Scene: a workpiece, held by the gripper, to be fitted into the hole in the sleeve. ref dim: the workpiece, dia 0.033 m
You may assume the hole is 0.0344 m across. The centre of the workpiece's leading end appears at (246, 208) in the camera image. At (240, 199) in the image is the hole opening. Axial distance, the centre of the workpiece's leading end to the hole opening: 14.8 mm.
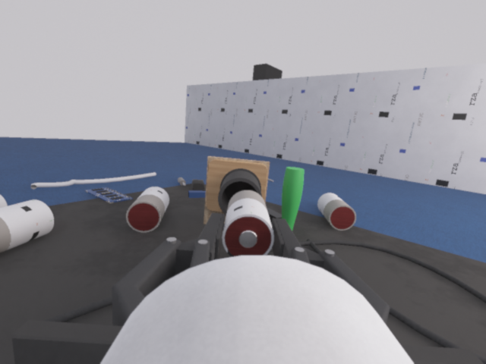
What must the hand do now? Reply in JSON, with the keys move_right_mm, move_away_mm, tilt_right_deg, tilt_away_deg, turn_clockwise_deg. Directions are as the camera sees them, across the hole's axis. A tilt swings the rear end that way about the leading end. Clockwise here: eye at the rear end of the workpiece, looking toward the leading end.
{"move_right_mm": -6.3, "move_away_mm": -3.9, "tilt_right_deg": 0, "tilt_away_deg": 0, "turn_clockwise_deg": 0}
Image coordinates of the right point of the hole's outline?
(258, 199)
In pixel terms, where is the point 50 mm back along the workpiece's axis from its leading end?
(247, 231)
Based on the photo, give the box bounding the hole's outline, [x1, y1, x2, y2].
[221, 181, 258, 216]
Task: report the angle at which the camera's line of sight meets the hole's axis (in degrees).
16.1°
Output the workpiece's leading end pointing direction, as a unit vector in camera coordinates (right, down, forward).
[-0.02, -0.20, 0.98]
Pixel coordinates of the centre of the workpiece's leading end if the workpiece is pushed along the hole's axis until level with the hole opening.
(246, 203)
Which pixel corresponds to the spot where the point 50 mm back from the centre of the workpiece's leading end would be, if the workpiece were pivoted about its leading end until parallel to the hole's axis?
(247, 231)
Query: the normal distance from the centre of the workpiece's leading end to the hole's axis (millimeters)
7.4 mm
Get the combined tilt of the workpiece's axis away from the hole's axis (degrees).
0.0°
